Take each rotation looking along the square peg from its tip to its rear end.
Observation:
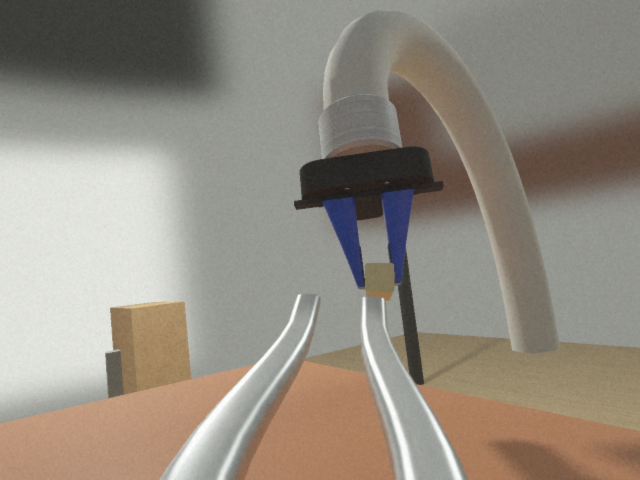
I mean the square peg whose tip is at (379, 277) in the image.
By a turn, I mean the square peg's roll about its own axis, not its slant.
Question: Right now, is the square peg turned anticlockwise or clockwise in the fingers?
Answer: clockwise
